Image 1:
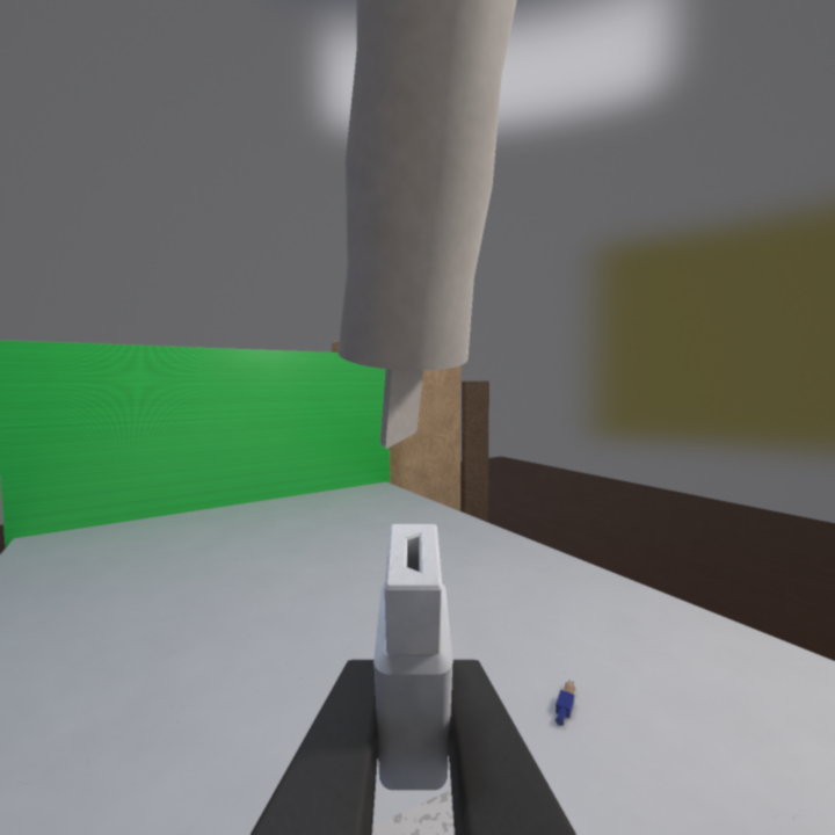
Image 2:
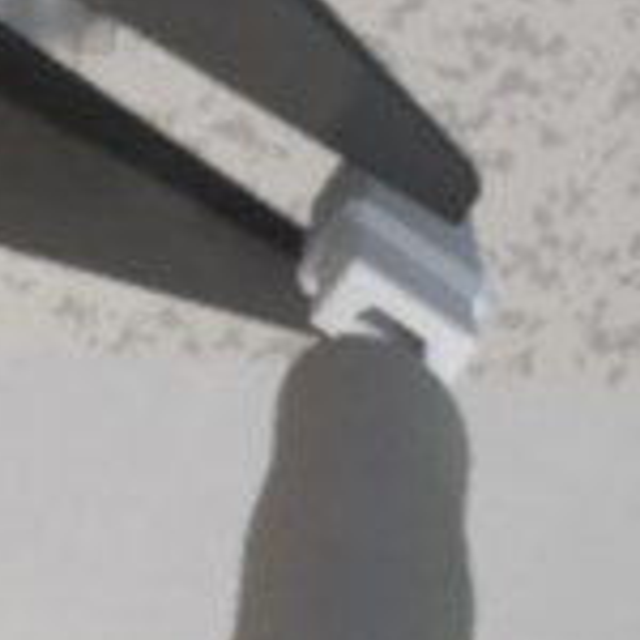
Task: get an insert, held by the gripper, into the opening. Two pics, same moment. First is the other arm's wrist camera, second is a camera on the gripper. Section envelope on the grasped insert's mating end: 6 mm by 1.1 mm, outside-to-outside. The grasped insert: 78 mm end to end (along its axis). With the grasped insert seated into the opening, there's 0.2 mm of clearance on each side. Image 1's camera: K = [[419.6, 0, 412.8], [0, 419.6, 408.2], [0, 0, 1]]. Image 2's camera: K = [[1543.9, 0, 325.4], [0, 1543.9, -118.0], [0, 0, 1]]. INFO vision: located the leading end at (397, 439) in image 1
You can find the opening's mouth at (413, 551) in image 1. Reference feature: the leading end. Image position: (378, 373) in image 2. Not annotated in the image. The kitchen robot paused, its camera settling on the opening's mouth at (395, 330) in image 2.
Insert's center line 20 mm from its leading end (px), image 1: (416, 232)
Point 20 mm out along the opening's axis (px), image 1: (413, 397)
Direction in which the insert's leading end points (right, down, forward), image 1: [-0.10, 0.94, 0.32]
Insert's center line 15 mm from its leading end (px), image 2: (367, 491)
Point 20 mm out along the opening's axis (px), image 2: (397, 437)
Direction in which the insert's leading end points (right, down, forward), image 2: [0.08, -0.15, 0.99]
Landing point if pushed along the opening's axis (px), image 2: (379, 295)
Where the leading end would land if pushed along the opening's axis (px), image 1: (399, 566)

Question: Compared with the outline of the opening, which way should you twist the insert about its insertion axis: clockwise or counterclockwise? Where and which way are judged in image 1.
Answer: Twist it counterclockwise.

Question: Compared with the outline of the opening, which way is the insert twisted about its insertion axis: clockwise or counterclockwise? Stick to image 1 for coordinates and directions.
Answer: It's twisted clockwise.

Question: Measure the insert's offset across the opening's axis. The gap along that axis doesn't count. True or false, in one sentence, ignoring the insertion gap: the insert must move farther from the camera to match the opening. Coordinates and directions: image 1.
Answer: True, it must move farther from the camera.

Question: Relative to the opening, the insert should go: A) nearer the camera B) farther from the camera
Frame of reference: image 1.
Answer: B

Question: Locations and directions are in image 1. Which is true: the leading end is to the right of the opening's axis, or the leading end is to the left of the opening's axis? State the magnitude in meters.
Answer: 0.0017 m left

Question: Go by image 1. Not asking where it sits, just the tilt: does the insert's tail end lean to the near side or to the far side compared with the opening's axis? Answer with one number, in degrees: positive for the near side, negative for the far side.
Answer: -1

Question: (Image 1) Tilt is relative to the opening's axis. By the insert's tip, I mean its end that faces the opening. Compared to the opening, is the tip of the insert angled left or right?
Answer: Left.

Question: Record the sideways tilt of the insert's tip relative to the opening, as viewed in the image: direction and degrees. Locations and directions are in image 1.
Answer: Left, 6°

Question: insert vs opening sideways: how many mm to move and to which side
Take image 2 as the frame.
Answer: 1.2 mm, right

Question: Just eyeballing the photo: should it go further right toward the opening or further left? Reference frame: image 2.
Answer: It should go further right.
